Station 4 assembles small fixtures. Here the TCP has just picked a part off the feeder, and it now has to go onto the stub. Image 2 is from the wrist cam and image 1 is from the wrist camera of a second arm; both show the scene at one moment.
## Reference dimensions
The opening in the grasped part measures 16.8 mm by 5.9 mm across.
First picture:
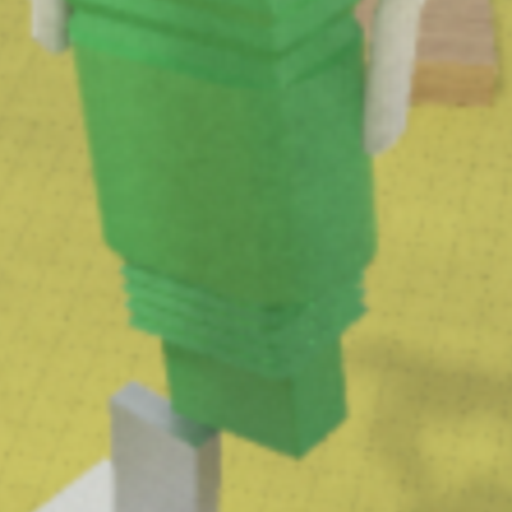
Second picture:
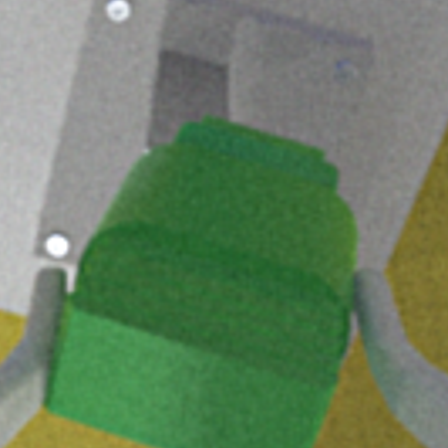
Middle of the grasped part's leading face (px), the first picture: (259, 415)
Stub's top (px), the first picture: (164, 414)
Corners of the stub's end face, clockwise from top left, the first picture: (108, 398), (133, 380), (220, 430), (196, 449)
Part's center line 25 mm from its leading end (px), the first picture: (240, 256)
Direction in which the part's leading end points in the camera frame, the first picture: [0.05, 0.78, 0.63]
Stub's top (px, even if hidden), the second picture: (185, 173)
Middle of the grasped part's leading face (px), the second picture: (256, 160)
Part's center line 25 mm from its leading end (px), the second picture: (237, 219)
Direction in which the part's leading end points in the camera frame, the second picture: [0.21, -0.43, 0.88]
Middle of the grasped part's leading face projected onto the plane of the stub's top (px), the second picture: (255, 156)
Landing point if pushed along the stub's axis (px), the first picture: (258, 425)

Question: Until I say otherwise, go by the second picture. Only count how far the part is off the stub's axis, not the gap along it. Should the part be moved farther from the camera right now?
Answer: Yes

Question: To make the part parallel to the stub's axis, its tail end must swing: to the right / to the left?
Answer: Right

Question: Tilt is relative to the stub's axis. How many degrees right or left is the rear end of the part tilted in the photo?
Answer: 8° left.

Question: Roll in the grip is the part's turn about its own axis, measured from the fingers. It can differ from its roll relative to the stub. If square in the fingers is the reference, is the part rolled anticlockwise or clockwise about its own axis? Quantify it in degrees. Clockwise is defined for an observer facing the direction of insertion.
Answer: 14 deg clockwise

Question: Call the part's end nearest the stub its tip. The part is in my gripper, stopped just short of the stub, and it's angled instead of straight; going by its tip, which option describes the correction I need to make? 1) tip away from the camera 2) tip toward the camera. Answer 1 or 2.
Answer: 2

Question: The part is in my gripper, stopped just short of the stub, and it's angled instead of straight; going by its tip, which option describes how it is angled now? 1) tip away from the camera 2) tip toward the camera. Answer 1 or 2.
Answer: 1

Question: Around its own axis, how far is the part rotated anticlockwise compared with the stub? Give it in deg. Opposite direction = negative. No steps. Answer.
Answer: 2

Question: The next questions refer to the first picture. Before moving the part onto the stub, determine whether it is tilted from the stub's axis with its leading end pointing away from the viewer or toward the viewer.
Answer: Toward

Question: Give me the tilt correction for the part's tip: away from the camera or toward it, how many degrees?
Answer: Away from the camera, 6°
